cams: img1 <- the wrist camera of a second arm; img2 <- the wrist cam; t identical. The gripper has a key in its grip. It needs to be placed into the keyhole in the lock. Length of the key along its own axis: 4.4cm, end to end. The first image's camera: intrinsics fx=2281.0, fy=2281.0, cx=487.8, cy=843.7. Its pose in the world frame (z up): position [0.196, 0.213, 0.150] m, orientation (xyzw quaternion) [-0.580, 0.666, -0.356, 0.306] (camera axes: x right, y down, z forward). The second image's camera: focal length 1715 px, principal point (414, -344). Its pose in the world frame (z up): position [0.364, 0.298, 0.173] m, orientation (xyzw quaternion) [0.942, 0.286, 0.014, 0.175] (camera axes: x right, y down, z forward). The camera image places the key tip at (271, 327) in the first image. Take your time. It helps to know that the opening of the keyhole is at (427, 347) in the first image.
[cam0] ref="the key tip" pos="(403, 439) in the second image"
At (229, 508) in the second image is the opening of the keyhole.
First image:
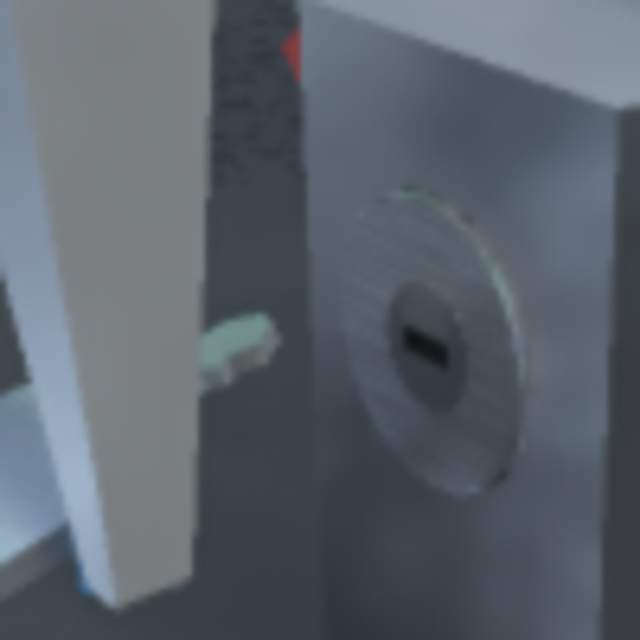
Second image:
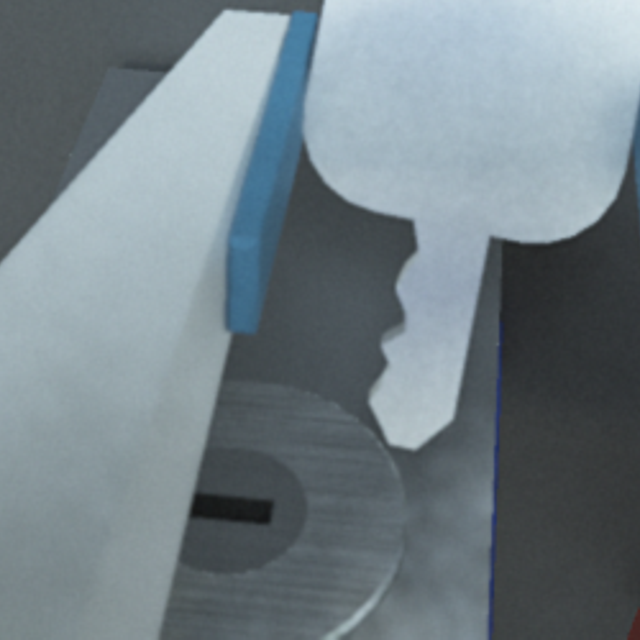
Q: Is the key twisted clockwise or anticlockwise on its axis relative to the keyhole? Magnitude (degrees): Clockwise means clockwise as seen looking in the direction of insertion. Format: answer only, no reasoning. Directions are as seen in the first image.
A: 0 degrees
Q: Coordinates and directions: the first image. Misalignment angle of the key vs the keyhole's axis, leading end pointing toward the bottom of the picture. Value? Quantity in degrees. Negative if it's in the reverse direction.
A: -15
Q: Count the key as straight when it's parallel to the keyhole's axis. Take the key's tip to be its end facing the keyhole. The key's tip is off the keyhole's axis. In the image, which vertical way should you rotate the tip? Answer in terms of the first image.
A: Down
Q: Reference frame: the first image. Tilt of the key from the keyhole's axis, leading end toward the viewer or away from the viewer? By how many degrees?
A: toward, 16 degrees
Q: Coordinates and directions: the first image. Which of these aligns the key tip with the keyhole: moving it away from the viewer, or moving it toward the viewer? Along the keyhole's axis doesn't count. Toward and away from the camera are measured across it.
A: toward
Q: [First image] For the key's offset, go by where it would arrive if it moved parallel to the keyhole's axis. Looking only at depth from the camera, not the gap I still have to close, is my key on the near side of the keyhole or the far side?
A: It's on the far side.
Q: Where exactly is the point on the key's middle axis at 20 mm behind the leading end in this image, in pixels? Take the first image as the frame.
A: (103, 431)
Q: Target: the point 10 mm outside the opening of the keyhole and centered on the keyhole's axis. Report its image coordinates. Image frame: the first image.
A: (343, 372)
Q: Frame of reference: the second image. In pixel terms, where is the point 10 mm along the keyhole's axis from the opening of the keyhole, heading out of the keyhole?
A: (230, 414)
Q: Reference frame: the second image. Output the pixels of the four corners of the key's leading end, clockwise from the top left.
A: (390, 430), (416, 436), (415, 449), (389, 443)
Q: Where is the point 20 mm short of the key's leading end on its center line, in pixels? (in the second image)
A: (451, 197)
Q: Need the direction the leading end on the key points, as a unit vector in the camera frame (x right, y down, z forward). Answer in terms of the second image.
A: [-0.20, 0.98, -0.01]
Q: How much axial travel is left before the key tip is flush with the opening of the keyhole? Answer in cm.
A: 0.89 cm
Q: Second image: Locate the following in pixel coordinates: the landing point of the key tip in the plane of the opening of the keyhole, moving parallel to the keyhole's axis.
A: (398, 523)
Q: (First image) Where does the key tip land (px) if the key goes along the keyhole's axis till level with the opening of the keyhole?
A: (343, 307)
